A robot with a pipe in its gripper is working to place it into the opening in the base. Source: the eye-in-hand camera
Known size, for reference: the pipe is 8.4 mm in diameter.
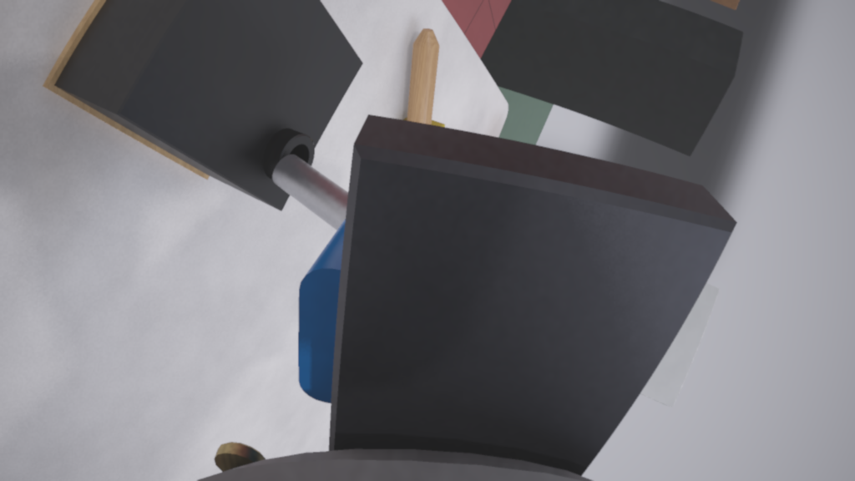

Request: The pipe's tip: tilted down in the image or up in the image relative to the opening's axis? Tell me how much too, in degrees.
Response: 10° up
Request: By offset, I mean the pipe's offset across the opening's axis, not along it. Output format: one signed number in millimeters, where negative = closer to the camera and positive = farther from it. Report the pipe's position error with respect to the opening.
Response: -4
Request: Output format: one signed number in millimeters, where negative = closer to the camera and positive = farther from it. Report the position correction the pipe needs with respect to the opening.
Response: 4
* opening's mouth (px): (298, 160)
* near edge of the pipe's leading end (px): (276, 166)
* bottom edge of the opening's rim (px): (291, 176)
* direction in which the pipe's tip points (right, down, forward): [-0.78, -0.55, 0.30]
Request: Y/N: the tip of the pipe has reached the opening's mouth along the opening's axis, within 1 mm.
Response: yes
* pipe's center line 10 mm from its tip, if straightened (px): (317, 183)
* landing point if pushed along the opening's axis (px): (283, 168)
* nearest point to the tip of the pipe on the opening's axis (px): (300, 161)
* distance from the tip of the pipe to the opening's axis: 5 mm
